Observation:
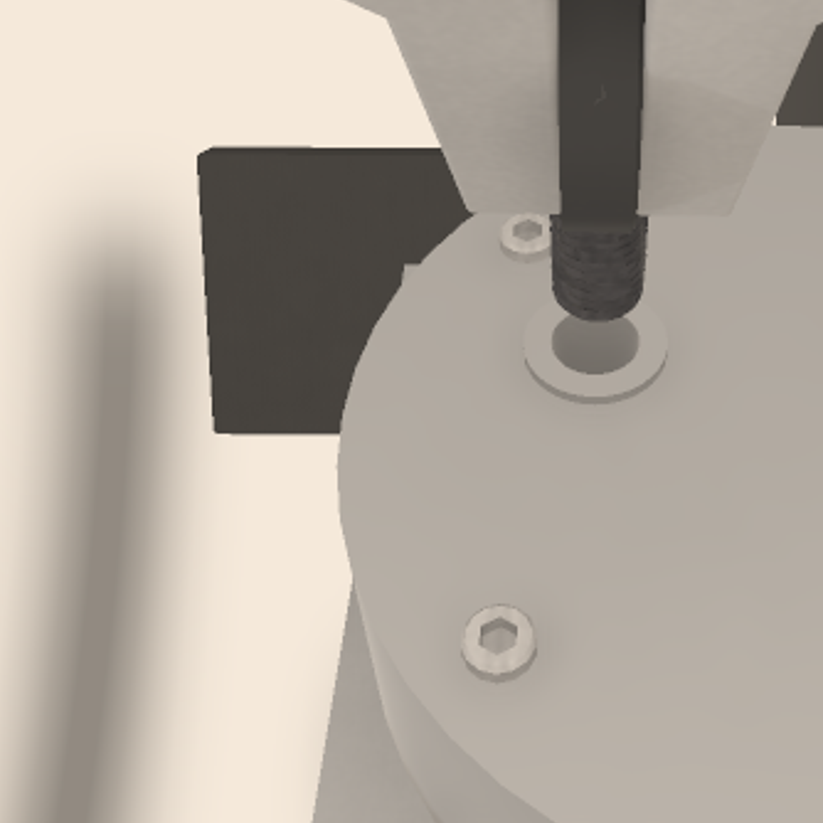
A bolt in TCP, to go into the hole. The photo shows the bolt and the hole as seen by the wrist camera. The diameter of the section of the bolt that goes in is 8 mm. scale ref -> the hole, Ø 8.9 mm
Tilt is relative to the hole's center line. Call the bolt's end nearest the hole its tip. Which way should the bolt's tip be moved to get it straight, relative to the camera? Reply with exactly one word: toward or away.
toward

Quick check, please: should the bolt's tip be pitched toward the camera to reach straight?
Yes

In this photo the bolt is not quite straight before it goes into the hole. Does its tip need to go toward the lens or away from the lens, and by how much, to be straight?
Toward the lens, 8°

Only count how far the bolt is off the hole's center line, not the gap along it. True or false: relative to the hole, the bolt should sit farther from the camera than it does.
True

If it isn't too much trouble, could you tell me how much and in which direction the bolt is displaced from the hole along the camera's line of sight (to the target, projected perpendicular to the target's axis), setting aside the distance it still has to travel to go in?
10 mm toward the camera

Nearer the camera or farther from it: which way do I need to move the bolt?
Farther from it.
